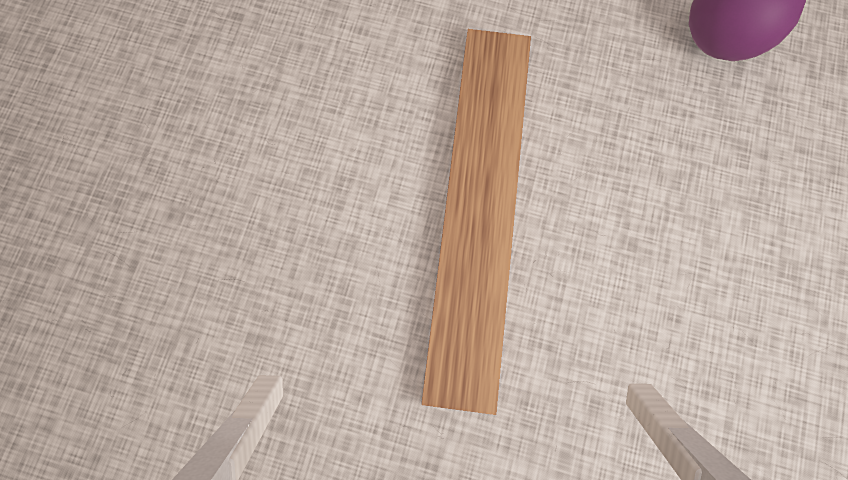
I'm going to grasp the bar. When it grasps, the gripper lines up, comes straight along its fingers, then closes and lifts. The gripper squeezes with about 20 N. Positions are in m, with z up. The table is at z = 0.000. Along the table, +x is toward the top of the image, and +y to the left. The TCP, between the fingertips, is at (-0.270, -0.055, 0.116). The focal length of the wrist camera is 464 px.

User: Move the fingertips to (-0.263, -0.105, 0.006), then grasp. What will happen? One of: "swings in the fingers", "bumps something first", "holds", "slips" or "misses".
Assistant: bumps something first
